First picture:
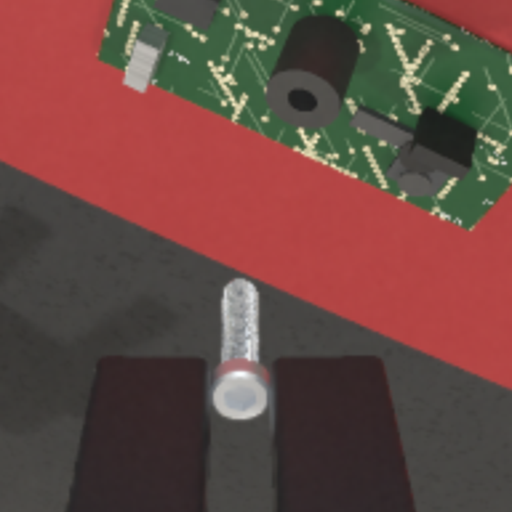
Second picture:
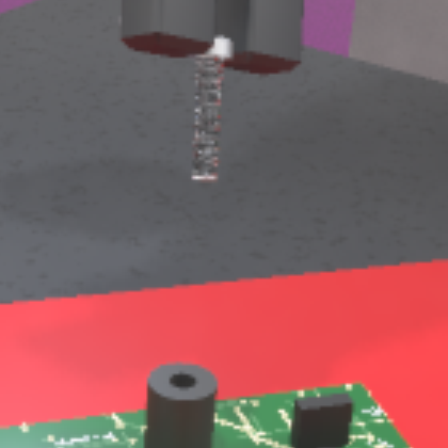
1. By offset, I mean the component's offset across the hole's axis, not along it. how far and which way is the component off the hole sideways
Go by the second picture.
1.1 mm right
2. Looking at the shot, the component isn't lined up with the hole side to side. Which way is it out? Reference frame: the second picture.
Right
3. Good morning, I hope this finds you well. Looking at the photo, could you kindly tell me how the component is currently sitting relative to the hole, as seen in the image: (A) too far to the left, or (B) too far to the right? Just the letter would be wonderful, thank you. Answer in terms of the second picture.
B
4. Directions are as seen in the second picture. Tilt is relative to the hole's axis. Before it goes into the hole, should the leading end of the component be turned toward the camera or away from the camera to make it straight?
away
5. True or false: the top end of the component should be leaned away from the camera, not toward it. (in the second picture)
False
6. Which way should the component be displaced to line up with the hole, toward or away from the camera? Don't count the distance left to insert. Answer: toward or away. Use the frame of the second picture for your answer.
toward
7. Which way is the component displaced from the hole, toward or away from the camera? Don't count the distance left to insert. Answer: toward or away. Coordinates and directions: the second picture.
away
